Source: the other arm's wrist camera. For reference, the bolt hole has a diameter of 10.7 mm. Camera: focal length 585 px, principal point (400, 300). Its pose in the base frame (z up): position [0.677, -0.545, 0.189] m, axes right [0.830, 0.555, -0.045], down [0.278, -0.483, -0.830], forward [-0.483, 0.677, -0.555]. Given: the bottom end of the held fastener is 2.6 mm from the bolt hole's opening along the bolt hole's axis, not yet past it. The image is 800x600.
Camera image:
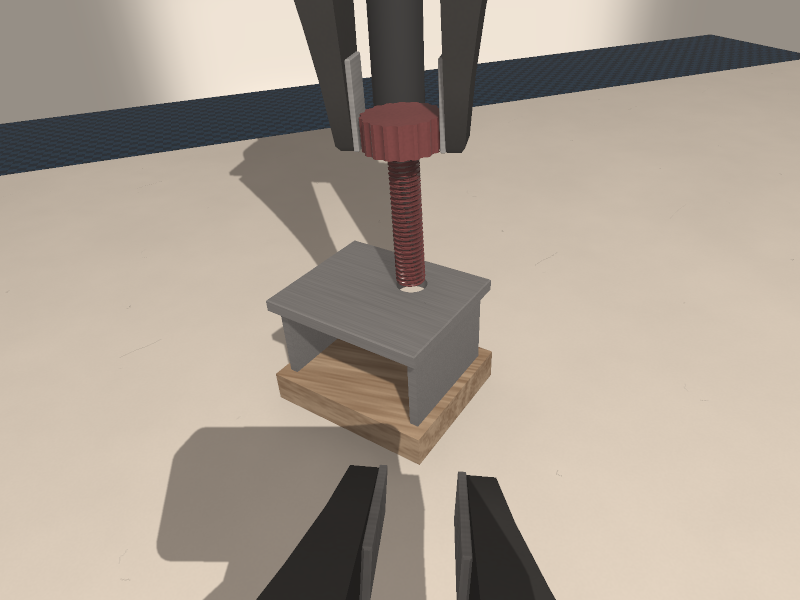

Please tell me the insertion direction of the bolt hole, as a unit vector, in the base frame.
[0.00, 0.00, -1.00]
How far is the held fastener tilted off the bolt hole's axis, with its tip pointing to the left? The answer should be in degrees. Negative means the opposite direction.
-1.0
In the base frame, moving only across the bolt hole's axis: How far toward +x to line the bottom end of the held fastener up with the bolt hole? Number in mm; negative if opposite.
-0.6
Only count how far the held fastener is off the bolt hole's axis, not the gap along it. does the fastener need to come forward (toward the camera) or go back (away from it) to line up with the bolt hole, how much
back, 1.5 mm
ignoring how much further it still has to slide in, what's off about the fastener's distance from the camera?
it's too close
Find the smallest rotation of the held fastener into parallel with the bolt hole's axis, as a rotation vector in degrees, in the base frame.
[0, 1, 0]
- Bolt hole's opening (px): (411, 283)
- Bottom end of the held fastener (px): (410, 279)
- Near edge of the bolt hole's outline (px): (412, 292)
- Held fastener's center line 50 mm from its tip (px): (401, 132)
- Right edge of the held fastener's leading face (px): (425, 278)
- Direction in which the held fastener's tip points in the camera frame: [0.06, 0.83, 0.55]
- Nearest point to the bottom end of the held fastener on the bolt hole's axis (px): (411, 277)
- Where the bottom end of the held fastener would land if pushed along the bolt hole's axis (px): (411, 286)
